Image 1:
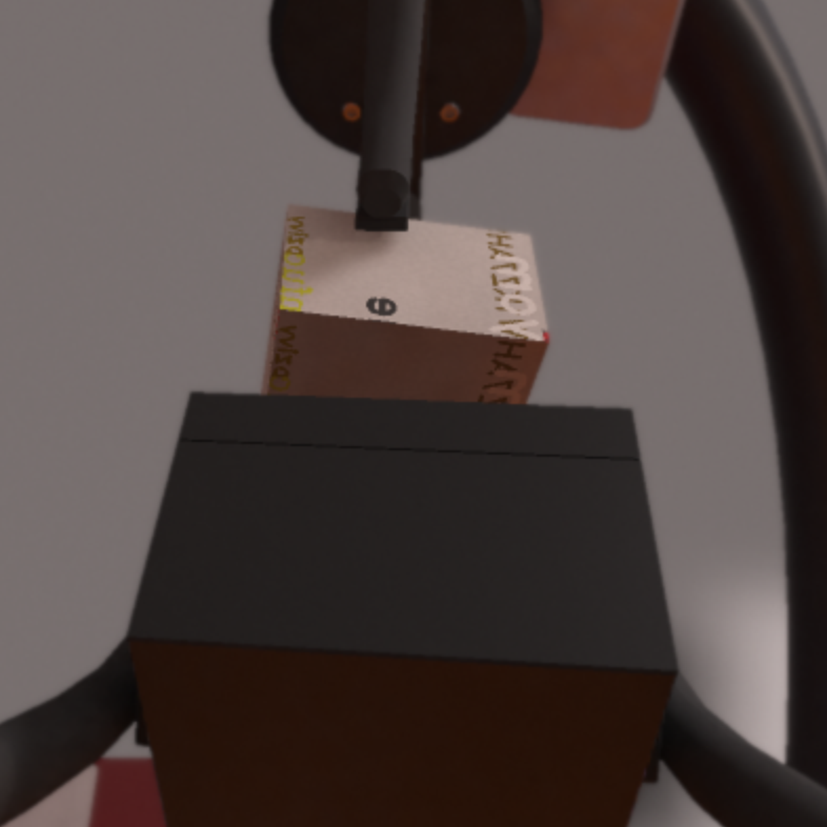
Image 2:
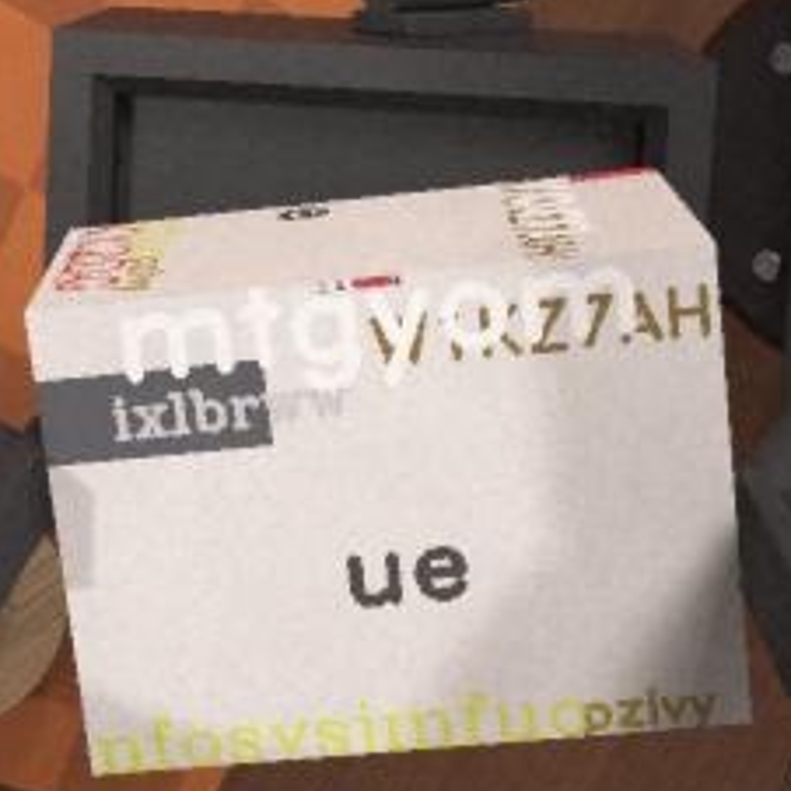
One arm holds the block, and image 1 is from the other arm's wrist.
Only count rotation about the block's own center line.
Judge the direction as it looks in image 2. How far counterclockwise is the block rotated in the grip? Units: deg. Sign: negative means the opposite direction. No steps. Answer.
+9.3
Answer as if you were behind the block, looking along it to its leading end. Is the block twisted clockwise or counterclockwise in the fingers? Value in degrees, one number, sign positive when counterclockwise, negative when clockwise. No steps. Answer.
+9.3
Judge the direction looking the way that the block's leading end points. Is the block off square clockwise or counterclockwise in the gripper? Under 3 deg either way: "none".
Counterclockwise
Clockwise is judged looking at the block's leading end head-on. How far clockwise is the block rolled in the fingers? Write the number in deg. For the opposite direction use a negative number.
+9.3
